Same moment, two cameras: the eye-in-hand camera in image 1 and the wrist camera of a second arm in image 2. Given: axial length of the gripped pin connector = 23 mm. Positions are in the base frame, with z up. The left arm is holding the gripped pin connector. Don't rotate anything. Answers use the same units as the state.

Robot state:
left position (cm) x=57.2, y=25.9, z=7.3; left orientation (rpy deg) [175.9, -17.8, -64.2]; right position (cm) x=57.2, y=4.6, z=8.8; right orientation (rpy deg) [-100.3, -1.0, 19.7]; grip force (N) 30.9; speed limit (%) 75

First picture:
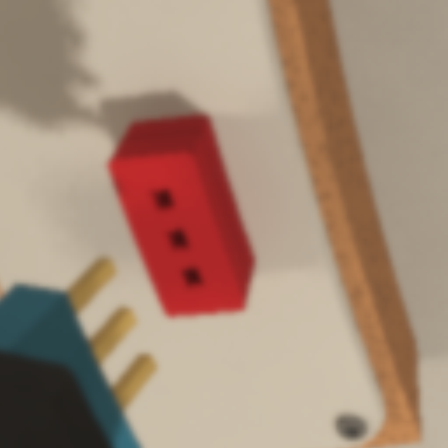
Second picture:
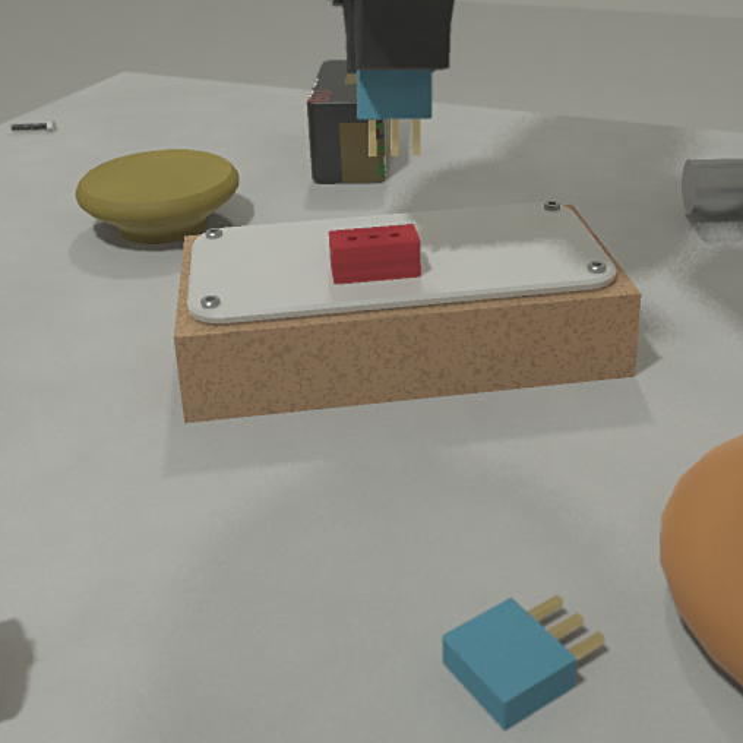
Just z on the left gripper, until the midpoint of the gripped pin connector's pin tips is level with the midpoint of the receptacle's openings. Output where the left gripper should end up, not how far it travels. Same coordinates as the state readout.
x=57.2, y=25.9, z=5.3
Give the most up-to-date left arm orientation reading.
[175.9, -17.8, -64.2]
